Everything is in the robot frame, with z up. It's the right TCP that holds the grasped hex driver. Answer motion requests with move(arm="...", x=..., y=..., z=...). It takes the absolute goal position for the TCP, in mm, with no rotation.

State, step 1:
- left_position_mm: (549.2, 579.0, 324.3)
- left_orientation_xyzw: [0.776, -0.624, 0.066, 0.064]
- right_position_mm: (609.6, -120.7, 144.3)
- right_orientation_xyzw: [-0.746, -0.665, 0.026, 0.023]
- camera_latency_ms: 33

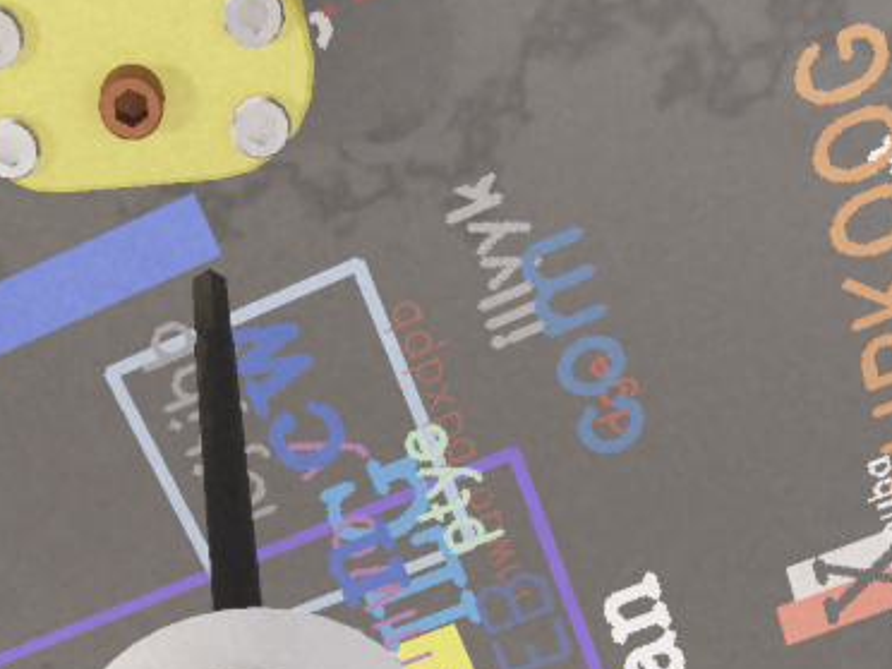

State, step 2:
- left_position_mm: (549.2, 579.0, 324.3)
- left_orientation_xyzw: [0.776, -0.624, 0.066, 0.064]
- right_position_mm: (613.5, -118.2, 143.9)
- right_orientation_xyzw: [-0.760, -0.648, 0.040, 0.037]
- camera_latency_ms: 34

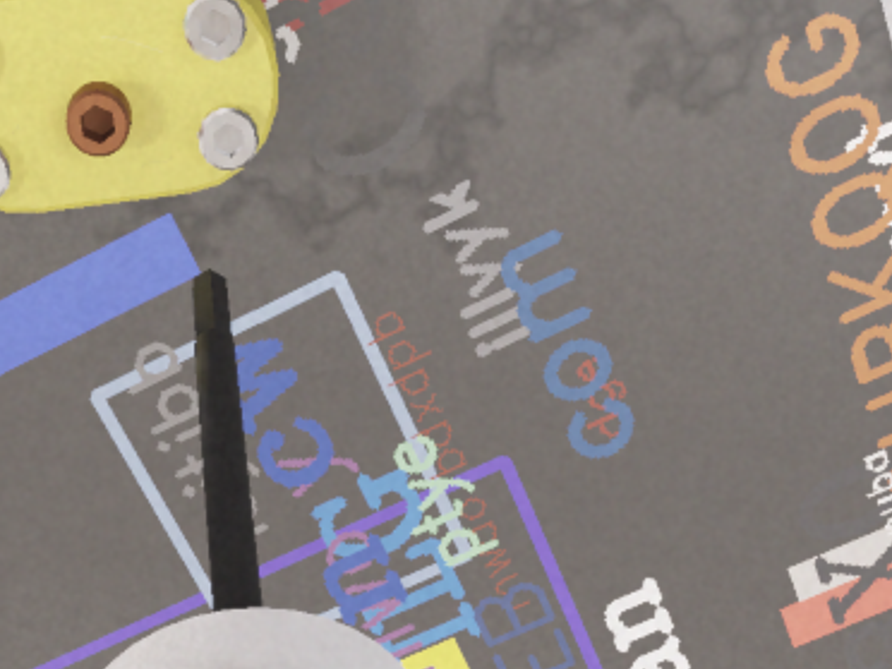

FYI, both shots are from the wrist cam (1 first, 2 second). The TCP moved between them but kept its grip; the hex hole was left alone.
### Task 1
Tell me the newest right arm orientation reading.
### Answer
[-0.760, -0.648, 0.040, 0.037]

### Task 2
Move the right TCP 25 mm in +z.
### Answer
move(arm="right", x=613.5, y=-118.2, z=168.9)
